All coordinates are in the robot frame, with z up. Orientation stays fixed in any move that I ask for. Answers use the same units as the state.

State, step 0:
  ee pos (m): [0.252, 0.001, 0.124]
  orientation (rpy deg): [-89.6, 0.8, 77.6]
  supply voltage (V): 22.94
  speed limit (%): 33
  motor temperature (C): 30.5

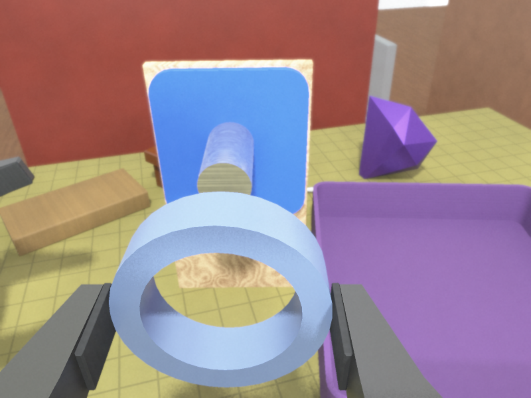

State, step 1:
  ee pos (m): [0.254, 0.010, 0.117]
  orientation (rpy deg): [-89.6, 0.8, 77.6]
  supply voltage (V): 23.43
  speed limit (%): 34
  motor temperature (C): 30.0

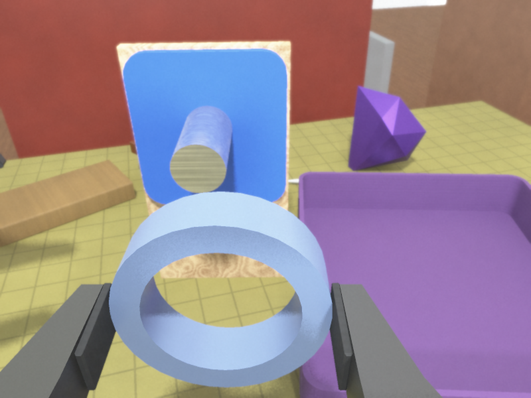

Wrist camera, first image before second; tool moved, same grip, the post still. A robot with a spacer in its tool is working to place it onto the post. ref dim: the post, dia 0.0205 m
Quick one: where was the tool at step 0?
[0.252, 0.001, 0.124]
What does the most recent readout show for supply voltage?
23.43 V
